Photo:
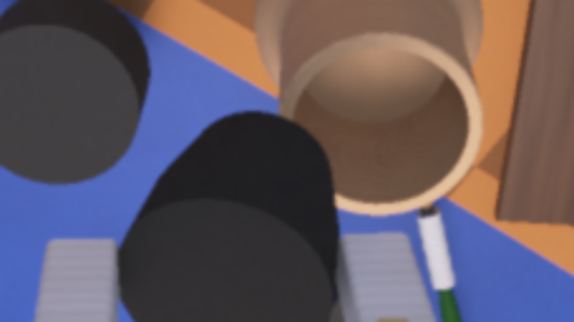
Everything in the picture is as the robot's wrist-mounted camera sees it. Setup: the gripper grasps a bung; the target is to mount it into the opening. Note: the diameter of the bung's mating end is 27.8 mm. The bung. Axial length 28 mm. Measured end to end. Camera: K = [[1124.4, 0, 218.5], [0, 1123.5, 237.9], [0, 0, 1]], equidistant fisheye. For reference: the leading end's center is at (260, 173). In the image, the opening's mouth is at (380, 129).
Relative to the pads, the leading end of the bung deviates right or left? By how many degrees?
right, 14.2°

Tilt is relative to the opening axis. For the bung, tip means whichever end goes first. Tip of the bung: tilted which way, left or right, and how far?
8.1° to the right

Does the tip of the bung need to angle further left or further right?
Further left

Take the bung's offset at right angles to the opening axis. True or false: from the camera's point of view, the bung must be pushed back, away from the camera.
False

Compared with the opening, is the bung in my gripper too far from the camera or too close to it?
It's too far from the camera.

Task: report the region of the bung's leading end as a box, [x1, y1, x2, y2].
[189, 111, 331, 231]

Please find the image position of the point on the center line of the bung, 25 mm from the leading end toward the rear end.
(226, 275)

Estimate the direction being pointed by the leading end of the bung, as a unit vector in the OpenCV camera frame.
[0.21, -0.60, 0.78]

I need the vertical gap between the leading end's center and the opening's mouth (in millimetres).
10 mm

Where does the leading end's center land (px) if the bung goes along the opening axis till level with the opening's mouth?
(262, 141)

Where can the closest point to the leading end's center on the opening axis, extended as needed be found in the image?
(384, 160)
